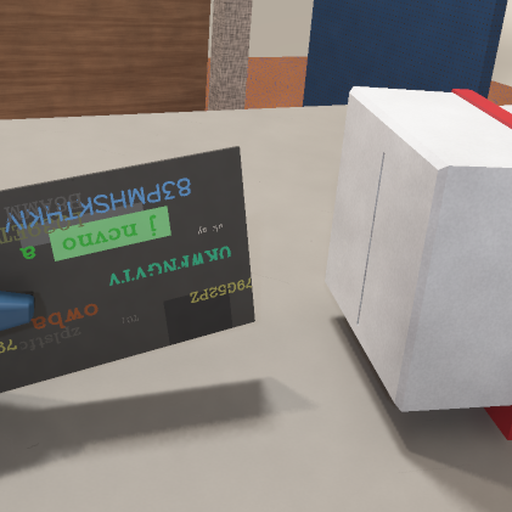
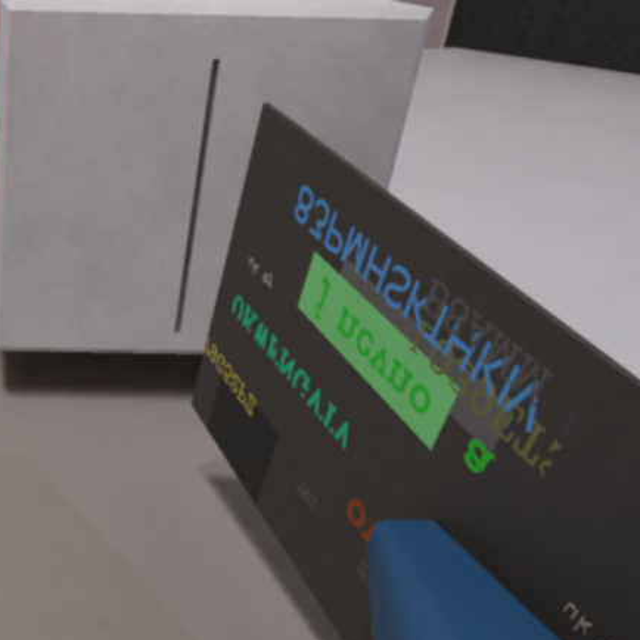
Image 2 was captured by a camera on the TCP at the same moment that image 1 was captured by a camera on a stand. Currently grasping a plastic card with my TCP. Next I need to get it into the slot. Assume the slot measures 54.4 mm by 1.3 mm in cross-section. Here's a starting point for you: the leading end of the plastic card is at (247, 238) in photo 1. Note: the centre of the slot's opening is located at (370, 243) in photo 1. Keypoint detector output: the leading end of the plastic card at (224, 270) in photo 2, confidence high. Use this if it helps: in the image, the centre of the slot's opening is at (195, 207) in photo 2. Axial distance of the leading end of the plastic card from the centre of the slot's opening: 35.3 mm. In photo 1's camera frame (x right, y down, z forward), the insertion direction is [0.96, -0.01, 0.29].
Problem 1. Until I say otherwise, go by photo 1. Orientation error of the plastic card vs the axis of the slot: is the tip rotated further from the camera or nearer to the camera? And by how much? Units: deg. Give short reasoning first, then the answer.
If it were straight, the plastic card would be seen about 79° from end-on
It's seen about 72° from end-on
Its tail end leans 79 - 72 = 7° nearer to the camera, so its tip points further from the camera
Answer: Further, 7 deg
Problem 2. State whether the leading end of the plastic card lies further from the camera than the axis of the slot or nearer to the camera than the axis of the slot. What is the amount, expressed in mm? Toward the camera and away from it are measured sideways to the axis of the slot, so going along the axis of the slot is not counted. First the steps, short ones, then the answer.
Photo 1: tip at (247, 238), slot at (370, 243)
Photo 2: tip at (224, 270), slot at (195, 207)
Let g be the gap along the axis, d the offset away from photo 1's camera, and s the offset downward in photo 1
s ≈ -1.1 mm
In photo 1 it looks 34.2 mm out along the axis: 0.94 g + 0.33 d = 34.2
In photo 2 it looks -2.4 mm across the axis (right is positive): -0.95 d - 0.33 s = -2.4
Solving: g = 35.4 mm, d = 2.9 mm
Answer: Further, 2.9 mm
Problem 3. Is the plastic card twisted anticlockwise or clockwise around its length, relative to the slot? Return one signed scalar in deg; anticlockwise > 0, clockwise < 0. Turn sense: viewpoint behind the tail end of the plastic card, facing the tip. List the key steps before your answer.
Across its tip, its midline runs from (239, 151) to (254, 316)
Matched to the slot, that would run from (239, 151) to (254, 316)
So it's rolled about 0°
Answer: 0
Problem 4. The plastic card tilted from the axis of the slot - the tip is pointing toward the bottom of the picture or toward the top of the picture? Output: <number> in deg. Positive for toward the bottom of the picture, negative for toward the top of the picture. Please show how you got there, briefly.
Tip at (247, 238)
50 mm back along its center line: (65, 281)
If it were straight, that would be at (58, 237)
The difference has a component of 43.9 px toward the bottom of the picture
At about 3.87 px/mm, that's 43.9 / 3.87 = 11.3 mm
Its tail end leans asin(11.3 / 50) = 13° that way, so its tip points toward the top of the picture
Answer: -13
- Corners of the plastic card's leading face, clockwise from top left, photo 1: (239, 150), (240, 151), (255, 317), (253, 316)
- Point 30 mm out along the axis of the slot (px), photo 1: (268, 242)
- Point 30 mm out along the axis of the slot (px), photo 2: (235, 259)
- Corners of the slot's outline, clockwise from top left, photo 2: (212, 65), (219, 65), (180, 329), (174, 329)
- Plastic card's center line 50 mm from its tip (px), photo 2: (407, 483)
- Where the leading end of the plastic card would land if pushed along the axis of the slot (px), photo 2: (179, 207)
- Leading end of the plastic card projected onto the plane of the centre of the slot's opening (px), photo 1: (366, 239)
